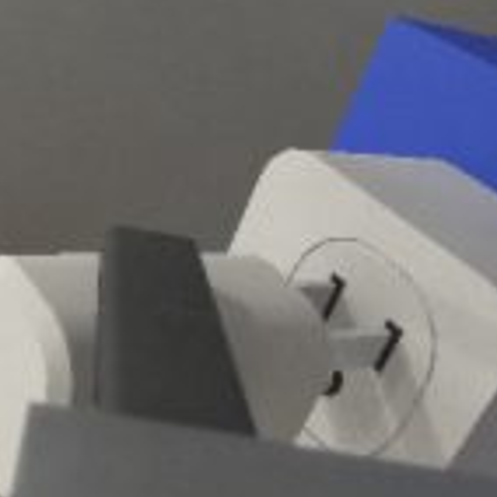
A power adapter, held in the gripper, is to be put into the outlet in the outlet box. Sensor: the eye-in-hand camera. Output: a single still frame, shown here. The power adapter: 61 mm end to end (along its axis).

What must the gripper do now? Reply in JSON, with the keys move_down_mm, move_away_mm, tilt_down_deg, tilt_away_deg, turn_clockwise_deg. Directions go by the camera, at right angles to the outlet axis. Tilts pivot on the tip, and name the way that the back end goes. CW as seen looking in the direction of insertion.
{"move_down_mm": 0.0, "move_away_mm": 0.1, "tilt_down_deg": 0, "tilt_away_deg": 0, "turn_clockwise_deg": 0}
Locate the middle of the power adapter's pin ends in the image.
(338, 347)
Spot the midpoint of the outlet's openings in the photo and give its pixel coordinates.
(342, 347)
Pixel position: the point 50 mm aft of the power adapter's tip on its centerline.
(68, 374)
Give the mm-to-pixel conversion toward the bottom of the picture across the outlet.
6.3
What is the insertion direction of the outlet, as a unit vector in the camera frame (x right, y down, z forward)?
[0.83, -0.02, 0.56]
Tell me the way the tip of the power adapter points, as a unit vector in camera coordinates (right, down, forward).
[0.83, -0.01, 0.55]
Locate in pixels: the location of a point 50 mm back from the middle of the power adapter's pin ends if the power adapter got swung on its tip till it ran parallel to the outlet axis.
(69, 376)
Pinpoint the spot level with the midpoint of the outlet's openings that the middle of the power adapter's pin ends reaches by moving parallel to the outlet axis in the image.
(342, 347)
